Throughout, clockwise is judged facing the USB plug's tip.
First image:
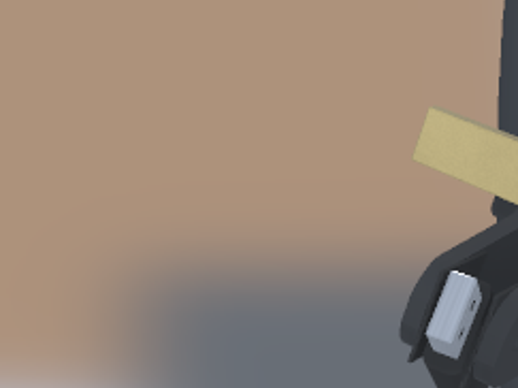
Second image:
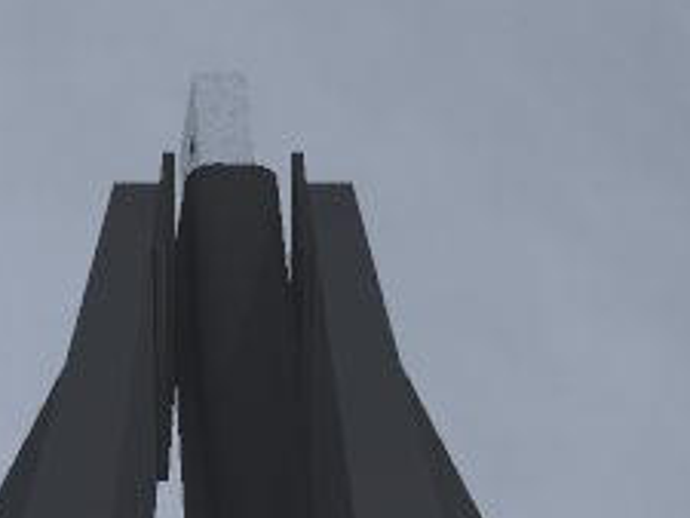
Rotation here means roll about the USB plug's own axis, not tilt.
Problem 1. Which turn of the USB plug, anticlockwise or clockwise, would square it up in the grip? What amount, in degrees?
Clockwise, 7°
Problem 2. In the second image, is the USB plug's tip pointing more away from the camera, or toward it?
Away
